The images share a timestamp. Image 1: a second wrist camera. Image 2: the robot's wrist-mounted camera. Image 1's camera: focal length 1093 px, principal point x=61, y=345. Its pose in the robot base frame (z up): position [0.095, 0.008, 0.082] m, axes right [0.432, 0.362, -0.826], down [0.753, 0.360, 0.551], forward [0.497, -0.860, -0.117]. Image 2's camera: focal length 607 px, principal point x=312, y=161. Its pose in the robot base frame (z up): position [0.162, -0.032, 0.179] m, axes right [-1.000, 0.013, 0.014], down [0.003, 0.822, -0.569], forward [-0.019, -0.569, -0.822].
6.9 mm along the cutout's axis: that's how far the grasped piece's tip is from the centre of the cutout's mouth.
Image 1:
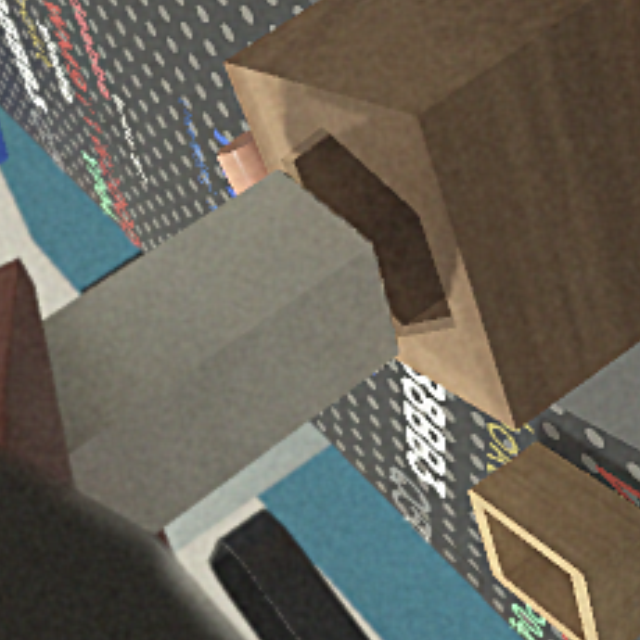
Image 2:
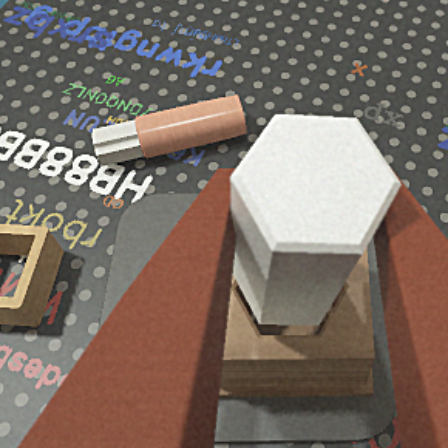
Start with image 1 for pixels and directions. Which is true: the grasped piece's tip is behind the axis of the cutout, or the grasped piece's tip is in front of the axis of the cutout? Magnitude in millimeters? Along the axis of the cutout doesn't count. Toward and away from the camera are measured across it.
0 mm

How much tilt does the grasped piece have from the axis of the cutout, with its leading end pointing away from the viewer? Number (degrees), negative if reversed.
10.1

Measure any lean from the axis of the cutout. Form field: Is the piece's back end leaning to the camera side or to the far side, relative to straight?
The back end leans 10.1° to the camera side.
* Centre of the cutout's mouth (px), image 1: x=363, y=238
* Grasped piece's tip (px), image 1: x=316, y=270
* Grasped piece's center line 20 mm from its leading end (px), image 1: x=185, y=360
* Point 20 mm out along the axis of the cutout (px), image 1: x=226, y=331
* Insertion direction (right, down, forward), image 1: [0.83, -0.55, 0.12]
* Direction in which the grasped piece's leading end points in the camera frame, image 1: [0.80, -0.52, 0.29]
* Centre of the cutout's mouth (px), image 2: x=289, y=286
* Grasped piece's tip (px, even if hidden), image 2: x=289, y=276
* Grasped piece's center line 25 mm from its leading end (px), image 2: x=298, y=244
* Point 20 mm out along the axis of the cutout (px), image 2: x=288, y=252
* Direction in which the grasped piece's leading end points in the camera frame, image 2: [-0.11, 0.44, 0.89]
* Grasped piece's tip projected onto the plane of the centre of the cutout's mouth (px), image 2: x=289, y=287
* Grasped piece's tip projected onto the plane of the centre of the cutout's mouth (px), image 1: x=363, y=238
